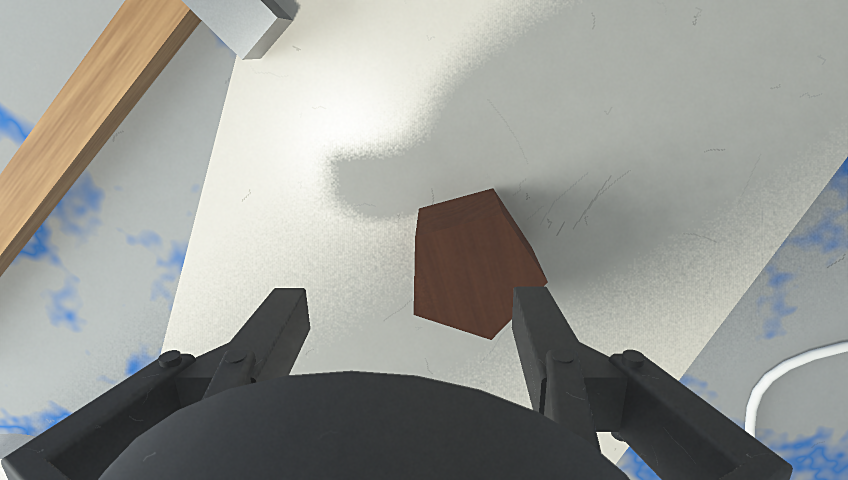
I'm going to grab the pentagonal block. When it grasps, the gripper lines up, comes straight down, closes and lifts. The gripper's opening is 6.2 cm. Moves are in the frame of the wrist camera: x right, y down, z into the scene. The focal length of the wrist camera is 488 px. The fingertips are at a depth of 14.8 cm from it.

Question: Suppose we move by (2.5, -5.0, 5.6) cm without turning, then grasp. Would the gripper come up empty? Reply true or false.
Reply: true
